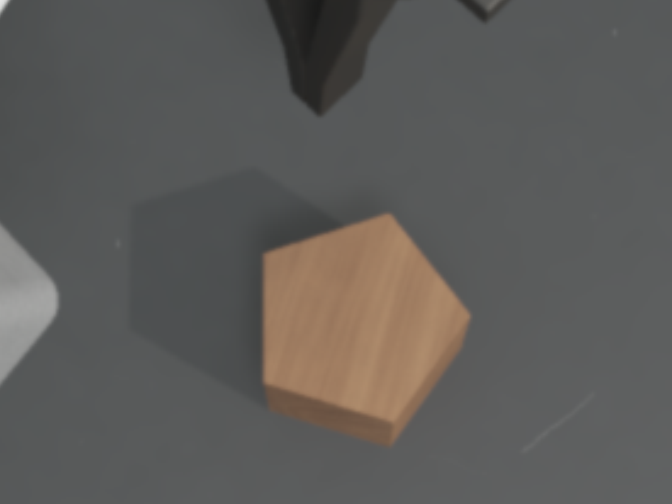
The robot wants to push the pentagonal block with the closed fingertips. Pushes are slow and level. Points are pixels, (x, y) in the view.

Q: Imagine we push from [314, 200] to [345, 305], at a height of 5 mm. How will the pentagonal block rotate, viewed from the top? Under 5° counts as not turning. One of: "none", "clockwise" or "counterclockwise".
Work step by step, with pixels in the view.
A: In the view, it goes mostly down.
The center of mass is at [355, 333]. Projected to the push's height, it's at [355, 344].
The push's line passes through the center of mass.
Pushing down, through the center of mass, slides it with almost no turn.
Answer: none
